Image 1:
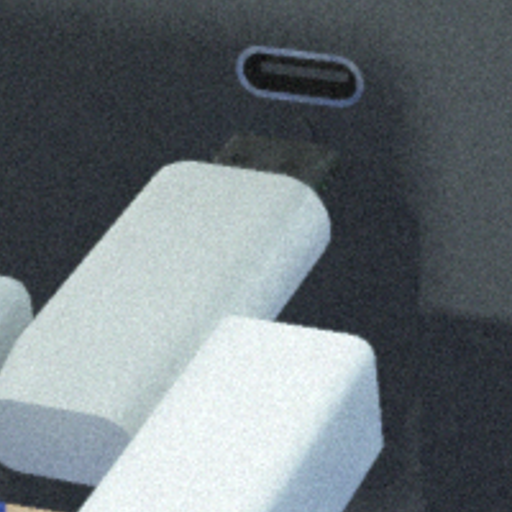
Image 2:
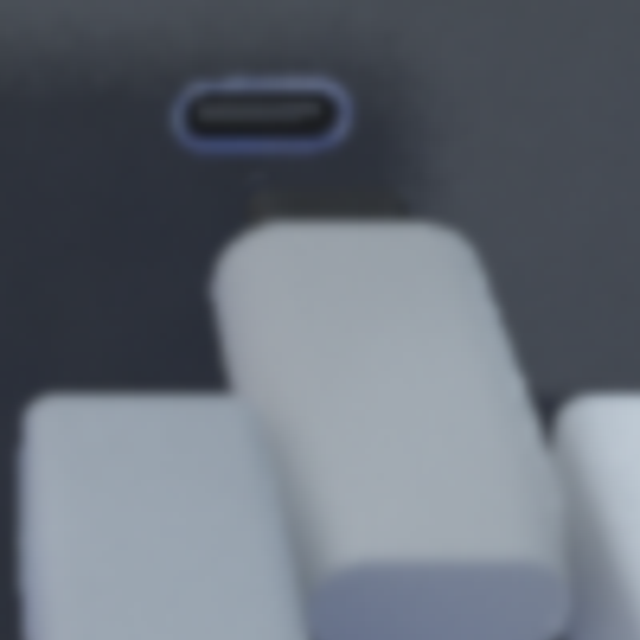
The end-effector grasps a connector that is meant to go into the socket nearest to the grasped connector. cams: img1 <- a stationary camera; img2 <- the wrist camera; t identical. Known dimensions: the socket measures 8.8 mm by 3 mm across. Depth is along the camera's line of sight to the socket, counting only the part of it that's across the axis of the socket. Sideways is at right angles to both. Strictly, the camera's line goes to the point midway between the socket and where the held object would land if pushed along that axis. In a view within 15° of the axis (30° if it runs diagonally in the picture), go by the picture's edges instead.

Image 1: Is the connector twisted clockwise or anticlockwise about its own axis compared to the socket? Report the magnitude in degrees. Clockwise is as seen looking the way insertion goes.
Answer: 0°

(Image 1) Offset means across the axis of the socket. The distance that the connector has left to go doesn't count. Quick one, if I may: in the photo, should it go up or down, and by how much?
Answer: Up, 3.2 mm

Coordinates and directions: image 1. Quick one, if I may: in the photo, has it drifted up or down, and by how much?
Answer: Down, 3.2 mm

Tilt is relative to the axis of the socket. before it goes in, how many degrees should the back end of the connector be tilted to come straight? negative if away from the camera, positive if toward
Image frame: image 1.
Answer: +8°

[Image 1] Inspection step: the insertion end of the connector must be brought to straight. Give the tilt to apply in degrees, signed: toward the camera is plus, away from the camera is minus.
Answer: -8°
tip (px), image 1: (286, 152)
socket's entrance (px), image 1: (300, 76)
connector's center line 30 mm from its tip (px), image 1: (84, 412)
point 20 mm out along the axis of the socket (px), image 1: (181, 188)
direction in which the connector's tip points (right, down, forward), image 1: [0.29, -0.47, 0.83]
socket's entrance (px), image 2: (261, 115)
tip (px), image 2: (325, 206)
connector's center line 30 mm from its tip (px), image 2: (424, 563)
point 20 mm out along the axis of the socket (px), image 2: (329, 254)
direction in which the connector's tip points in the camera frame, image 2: [0.00, -0.58, 0.82]
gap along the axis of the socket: 7.8 mm
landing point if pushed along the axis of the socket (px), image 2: (298, 155)
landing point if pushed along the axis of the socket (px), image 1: (329, 109)

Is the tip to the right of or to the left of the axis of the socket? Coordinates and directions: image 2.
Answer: right

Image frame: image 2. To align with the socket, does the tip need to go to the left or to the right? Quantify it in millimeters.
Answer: left, 0.8 mm

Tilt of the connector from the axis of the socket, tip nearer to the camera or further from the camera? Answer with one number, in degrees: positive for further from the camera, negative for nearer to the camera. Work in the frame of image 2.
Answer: -7
